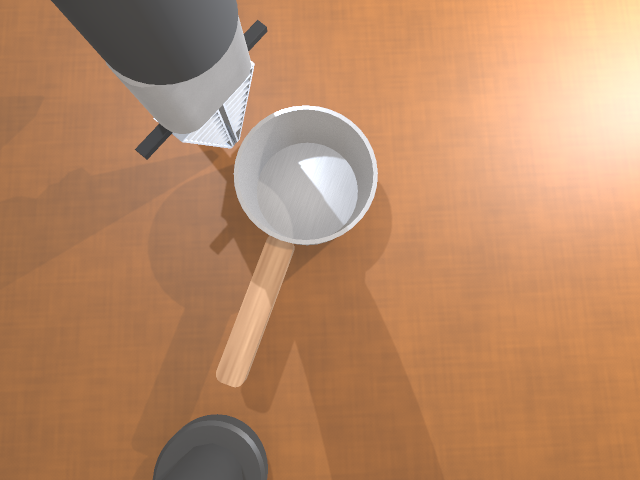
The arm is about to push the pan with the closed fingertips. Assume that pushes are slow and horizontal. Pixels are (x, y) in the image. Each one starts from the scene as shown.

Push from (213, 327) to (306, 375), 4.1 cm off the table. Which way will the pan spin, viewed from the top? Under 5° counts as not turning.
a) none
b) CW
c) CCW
c

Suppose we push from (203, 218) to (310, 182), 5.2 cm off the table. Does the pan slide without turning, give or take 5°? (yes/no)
yes

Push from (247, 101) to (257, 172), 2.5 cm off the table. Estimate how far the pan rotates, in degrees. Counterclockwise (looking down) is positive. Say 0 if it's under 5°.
13
